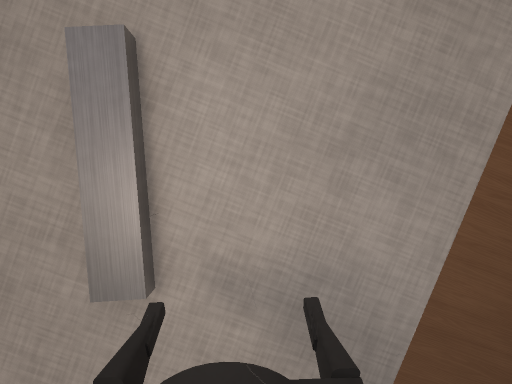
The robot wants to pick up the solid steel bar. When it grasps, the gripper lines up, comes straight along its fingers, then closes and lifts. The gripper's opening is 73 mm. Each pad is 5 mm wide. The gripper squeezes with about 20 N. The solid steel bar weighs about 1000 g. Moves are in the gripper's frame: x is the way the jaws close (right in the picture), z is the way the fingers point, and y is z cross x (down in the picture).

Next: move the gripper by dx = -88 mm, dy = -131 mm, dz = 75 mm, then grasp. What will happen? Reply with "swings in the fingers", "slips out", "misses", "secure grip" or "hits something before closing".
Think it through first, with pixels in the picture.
Open fingertips: (15, 42) and (141, 40)
Their height above the table: 39 mm
Way in: clear.
Between the pads: nothing. They close 20 mm short of it.
Answer: misses
